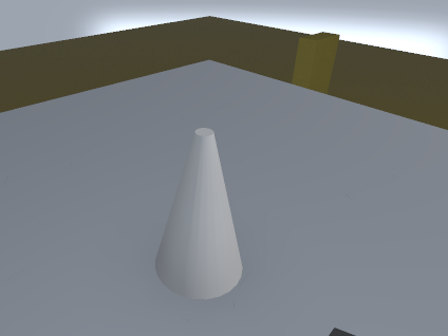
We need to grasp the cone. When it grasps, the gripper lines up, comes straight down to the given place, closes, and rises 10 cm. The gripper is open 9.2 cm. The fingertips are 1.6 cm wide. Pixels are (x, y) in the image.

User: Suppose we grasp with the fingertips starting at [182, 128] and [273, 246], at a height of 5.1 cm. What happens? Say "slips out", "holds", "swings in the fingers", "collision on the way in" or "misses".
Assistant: holds
